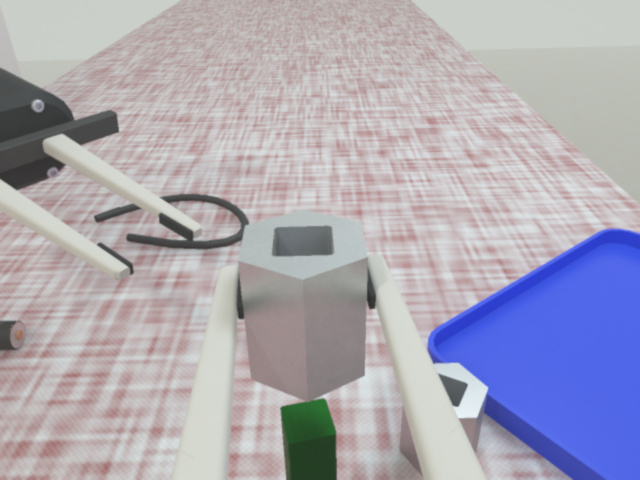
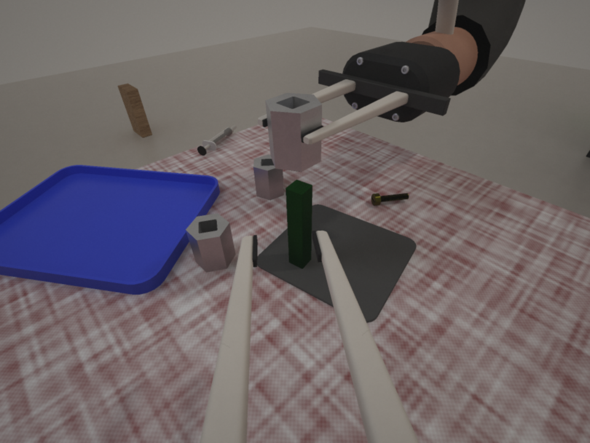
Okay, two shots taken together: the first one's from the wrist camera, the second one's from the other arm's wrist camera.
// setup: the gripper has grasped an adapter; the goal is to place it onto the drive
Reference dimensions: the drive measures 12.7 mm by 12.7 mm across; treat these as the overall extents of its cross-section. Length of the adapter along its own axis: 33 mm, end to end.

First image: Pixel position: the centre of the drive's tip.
(307, 419)
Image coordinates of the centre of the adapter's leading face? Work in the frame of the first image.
(307, 356)
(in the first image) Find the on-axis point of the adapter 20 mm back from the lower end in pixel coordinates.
(305, 289)
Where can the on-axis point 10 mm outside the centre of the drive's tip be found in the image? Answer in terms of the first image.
(306, 392)
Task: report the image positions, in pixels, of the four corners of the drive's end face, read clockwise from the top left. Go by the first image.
(279, 406), (325, 397), (337, 434), (288, 444)
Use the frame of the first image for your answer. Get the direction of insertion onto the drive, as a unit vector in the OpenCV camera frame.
[0.02, 0.86, 0.51]
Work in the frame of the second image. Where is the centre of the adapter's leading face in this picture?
(295, 158)
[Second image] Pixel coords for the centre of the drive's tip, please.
(299, 186)
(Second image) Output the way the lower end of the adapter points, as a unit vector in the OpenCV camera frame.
[0.04, 0.76, 0.65]
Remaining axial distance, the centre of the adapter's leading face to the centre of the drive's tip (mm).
20 mm
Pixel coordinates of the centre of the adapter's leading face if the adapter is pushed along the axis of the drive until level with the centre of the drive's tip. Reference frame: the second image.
(295, 187)
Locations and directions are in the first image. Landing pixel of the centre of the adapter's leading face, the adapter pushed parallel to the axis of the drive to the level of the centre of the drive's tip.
(310, 413)
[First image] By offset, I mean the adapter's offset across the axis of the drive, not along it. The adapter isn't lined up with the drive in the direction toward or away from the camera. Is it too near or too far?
Too far
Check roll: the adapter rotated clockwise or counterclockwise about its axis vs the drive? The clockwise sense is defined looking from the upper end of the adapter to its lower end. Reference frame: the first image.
Clockwise
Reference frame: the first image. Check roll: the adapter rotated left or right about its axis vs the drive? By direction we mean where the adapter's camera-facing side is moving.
Left
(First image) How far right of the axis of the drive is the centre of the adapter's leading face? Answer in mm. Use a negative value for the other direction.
1
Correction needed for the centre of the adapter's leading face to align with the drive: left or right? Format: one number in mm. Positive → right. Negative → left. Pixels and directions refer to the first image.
-1
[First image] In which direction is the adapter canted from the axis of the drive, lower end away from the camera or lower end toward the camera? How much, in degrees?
1 degree toward
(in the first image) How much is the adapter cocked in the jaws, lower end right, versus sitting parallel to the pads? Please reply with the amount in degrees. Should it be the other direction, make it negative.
-1
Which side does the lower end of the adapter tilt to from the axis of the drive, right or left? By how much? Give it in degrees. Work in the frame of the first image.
0 degrees
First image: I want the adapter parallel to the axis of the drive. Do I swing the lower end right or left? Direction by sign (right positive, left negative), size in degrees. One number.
0
